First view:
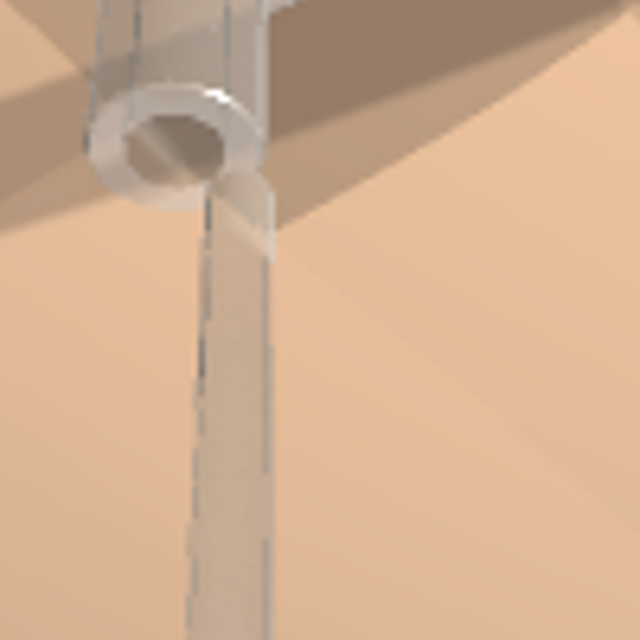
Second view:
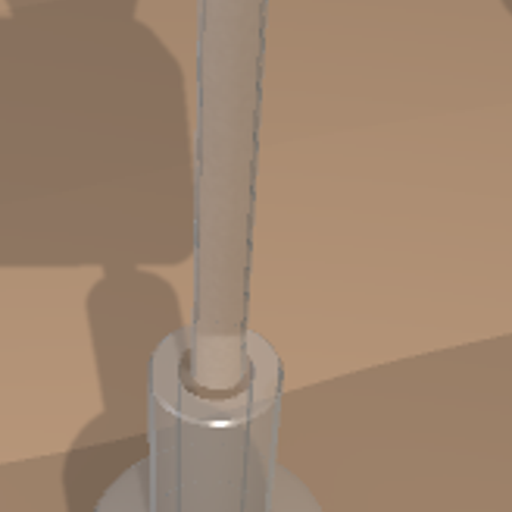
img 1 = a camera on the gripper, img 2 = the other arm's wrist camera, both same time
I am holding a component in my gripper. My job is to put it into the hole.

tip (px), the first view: (239, 194)
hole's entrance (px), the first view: (174, 151)
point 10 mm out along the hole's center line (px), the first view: (168, 239)
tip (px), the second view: (218, 369)
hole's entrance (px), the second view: (215, 370)
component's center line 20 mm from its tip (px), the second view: (223, 227)
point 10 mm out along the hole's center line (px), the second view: (218, 307)
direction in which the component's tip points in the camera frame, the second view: [-0.03, 0.62, 0.78]
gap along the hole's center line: 7.2 mm
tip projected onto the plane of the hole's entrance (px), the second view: (216, 413)
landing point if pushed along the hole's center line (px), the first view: (241, 131)
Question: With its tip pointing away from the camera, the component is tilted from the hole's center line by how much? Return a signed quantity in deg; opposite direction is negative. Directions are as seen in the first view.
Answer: 0
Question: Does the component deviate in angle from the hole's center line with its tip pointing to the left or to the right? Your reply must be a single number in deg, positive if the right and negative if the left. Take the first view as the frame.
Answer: 0
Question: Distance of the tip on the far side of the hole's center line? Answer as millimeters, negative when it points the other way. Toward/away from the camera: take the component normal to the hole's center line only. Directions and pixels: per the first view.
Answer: -2.6
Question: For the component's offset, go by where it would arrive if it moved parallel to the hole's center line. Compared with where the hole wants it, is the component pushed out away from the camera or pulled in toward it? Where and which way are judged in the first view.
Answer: Pulled in
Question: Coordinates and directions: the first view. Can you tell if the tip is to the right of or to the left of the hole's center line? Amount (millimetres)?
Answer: 5.3 mm right
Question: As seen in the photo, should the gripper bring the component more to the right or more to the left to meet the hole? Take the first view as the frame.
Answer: It should bring it more to the left.
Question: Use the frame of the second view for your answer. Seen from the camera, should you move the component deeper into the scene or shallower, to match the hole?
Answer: Deeper
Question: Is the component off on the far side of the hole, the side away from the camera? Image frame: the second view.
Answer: No
